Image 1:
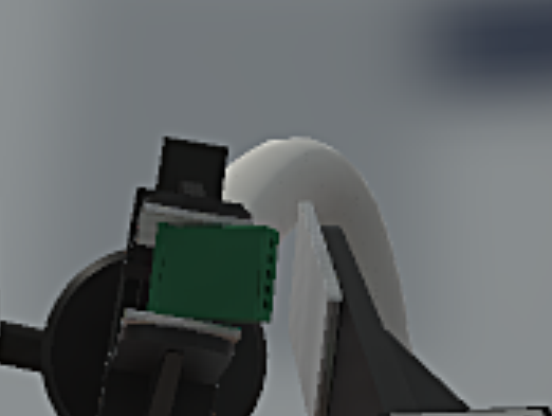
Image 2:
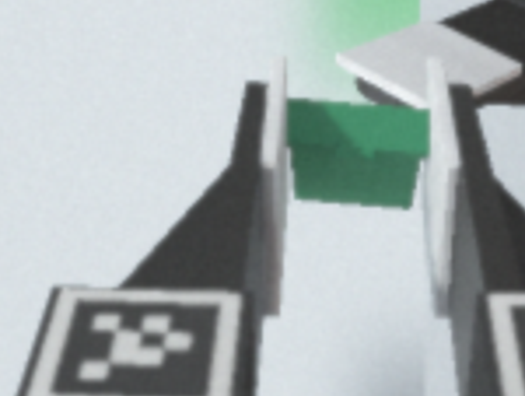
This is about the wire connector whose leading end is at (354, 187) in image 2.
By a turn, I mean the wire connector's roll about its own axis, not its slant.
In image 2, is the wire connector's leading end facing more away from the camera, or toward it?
away

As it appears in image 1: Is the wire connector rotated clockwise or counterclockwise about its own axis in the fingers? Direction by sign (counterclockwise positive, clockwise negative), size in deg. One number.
+5

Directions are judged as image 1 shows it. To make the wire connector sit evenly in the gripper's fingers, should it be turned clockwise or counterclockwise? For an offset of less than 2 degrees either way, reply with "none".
clockwise
